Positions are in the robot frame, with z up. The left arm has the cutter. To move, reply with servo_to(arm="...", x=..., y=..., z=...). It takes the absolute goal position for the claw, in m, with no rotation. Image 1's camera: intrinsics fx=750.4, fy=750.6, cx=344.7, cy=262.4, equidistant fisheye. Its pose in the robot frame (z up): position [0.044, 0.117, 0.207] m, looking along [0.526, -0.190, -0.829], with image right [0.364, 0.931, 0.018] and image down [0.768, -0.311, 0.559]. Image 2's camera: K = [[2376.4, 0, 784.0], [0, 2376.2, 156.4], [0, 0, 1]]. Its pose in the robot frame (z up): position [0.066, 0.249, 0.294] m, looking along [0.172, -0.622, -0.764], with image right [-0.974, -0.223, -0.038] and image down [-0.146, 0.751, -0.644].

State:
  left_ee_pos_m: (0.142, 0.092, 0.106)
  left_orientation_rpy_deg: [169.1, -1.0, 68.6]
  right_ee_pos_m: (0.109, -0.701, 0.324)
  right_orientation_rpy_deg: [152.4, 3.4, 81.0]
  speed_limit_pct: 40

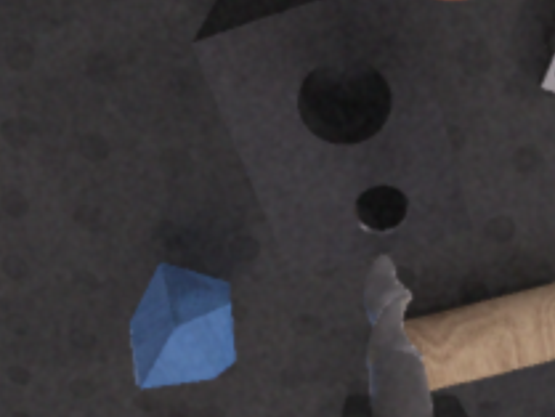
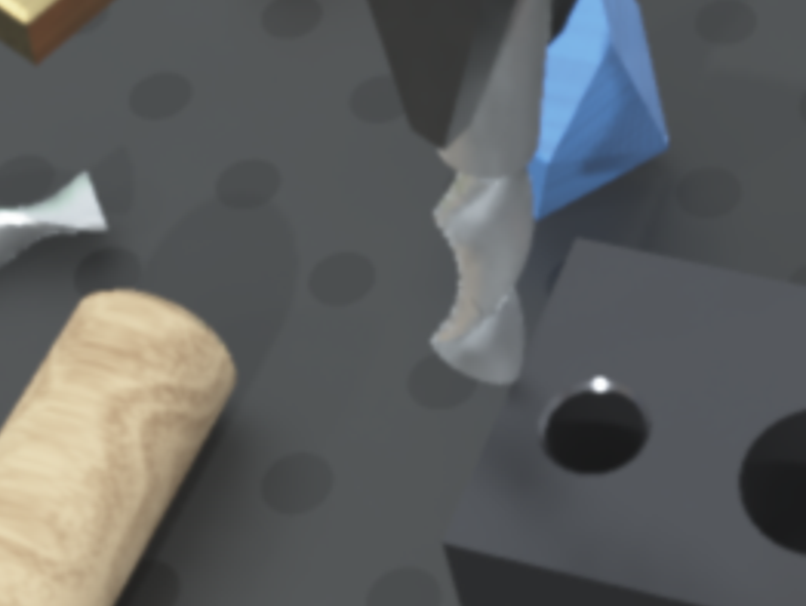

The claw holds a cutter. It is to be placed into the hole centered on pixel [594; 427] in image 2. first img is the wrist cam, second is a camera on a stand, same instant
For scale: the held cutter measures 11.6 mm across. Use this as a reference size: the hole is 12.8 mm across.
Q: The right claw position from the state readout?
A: (0.109, -0.701, 0.324)
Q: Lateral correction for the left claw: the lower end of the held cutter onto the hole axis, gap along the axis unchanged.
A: servo_to(arm="left", x=0.125, y=0.097, z=0.106)
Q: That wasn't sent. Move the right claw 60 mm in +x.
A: servo_to(arm="right", x=0.169, y=-0.701, z=0.324)
